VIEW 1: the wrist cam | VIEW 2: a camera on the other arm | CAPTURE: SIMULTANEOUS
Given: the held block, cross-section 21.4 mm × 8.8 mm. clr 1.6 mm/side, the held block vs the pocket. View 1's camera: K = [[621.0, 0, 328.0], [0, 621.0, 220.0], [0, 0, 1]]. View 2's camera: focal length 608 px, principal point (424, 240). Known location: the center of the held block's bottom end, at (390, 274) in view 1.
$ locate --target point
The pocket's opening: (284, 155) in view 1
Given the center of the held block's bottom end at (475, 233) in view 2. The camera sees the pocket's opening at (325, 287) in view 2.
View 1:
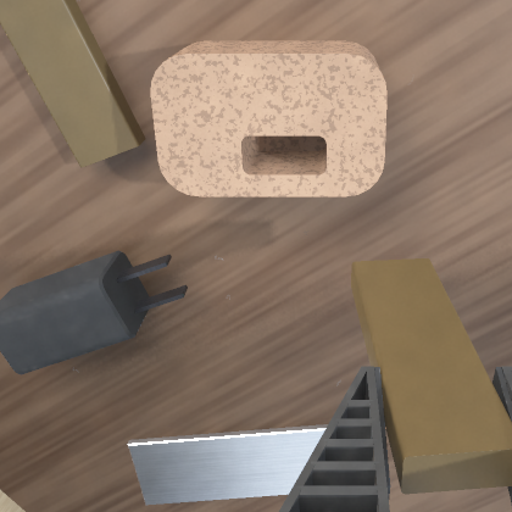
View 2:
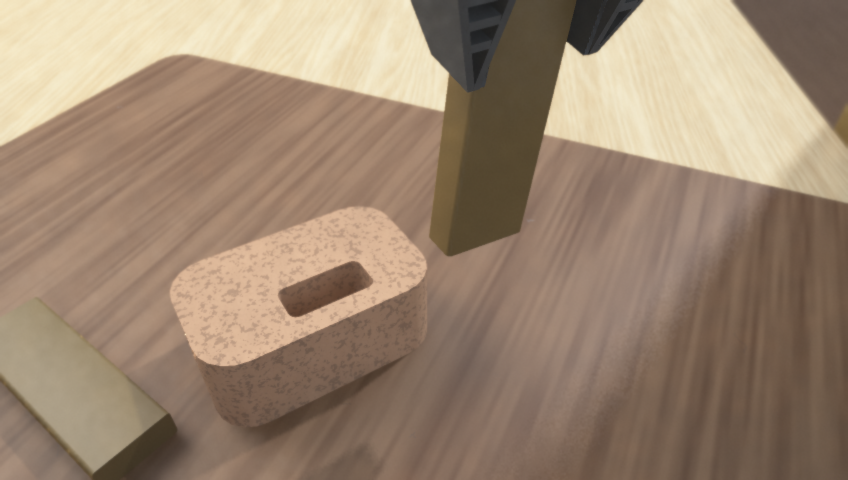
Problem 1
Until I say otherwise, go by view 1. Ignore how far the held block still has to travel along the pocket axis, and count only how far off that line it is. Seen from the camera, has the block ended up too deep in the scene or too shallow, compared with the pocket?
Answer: Too deep
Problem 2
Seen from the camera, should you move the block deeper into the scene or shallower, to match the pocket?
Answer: Shallower
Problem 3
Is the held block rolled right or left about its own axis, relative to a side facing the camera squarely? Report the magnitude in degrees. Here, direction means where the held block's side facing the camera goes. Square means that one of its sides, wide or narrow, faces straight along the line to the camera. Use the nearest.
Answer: right, 20 degrees
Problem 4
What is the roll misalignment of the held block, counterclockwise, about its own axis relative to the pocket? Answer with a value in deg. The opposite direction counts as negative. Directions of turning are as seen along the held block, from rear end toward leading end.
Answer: 0
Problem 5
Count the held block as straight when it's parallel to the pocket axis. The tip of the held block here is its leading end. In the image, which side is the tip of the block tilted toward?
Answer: Left
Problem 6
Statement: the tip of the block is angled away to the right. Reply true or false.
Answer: false
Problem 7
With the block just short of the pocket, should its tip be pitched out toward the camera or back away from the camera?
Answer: Back away from the camera
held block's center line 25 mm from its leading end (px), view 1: (410, 327)
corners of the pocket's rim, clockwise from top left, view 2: (274, 291), (356, 258), (376, 283), (291, 320)
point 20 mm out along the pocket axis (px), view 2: (316, 231)
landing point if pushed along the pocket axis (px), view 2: (470, 304)
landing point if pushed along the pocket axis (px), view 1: (383, 236)
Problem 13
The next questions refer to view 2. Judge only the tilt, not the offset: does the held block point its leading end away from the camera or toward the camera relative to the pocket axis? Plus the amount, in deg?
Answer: toward, 1 degree
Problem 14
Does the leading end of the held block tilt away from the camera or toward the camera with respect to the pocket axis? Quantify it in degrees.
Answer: toward, 1 degree
